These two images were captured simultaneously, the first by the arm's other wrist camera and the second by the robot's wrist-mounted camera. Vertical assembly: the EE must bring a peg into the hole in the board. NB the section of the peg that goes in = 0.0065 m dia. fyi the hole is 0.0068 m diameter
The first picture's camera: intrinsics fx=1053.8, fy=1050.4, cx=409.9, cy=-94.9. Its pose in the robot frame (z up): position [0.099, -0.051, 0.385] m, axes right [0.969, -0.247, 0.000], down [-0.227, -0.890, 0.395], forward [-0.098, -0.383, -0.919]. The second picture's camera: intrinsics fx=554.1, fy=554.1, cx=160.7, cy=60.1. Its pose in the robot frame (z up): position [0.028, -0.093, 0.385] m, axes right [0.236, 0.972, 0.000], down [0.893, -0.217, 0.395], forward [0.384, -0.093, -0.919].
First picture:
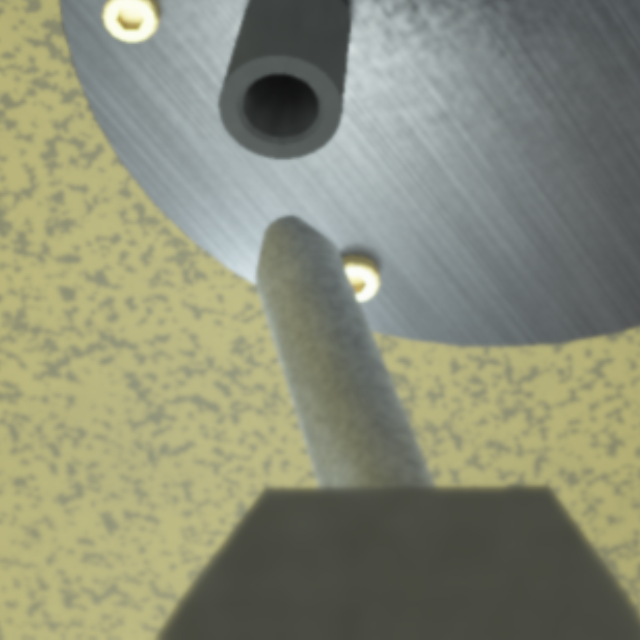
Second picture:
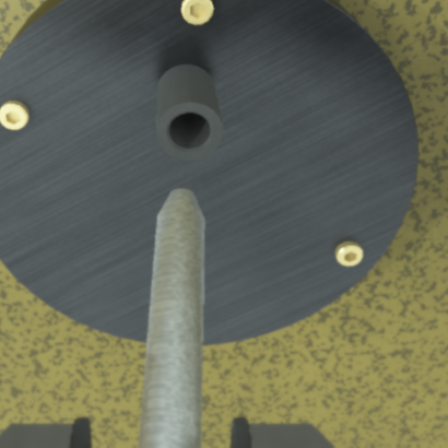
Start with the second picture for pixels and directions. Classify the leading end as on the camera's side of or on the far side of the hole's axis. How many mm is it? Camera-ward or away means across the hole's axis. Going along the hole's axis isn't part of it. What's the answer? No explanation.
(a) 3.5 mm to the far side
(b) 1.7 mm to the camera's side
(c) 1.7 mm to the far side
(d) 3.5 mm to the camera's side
c

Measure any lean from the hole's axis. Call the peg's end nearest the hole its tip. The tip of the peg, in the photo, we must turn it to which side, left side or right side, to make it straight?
left

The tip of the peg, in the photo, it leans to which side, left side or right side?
right

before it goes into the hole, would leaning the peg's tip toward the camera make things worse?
yes

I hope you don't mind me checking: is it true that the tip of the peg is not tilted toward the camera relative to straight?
No
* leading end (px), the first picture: (284, 232)
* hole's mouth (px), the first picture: (280, 108)
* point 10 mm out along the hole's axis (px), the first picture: (266, 179)
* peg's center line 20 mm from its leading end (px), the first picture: (365, 456)
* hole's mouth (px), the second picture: (189, 132)
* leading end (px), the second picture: (182, 195)
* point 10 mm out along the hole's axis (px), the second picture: (192, 166)
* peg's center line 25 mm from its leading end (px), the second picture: (172, 392)
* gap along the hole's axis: 14.3 mm
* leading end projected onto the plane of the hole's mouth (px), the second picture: (179, 141)
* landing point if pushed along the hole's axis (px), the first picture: (302, 124)
